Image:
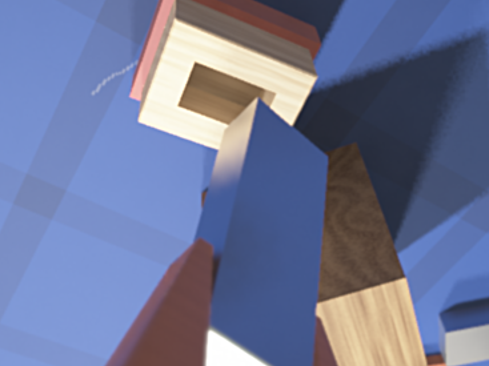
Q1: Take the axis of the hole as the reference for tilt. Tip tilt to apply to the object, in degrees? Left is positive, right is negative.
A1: +11°
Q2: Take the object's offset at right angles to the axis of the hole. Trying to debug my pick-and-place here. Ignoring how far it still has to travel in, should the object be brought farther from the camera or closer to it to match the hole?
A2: Farther
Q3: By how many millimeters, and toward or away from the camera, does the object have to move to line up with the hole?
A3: 2.4 mm away from the camera.
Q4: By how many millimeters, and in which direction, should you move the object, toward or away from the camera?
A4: 2.4 mm away from the camera
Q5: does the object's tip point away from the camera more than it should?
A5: no
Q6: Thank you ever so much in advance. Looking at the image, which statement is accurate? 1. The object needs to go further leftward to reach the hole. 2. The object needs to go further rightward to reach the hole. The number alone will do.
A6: 1
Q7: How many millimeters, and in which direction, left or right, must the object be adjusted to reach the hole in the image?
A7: 8.8 mm, left
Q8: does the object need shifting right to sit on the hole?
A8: no
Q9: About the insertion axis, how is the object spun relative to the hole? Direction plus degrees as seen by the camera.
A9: CW 17°
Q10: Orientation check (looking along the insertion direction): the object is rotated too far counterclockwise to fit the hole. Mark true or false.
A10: False
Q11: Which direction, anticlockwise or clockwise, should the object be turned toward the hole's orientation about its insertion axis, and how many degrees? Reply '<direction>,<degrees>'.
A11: anticlockwise,17
